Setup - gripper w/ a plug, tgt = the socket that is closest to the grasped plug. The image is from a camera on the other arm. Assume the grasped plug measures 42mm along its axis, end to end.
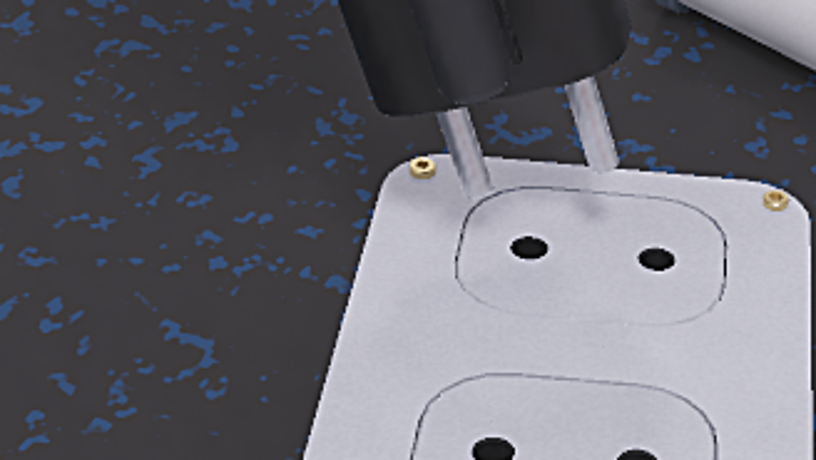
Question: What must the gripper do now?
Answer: Tilt the plug's back end 18° right and 11° towards the camera, pivoting on its tip. Shift the plug 7.8 mm right. Then slide it straight in.
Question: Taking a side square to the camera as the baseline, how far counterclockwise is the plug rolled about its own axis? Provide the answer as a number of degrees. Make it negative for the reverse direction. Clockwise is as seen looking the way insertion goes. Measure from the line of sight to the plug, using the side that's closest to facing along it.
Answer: -14
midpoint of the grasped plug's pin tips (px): (542, 181)
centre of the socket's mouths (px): (593, 253)
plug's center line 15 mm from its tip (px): (511, 86)
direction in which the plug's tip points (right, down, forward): [0.23, 0.83, 0.50]
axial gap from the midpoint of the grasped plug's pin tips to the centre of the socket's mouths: 12.3 mm
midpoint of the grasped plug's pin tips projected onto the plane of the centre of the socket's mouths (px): (540, 249)
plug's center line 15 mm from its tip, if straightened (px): (545, 93)
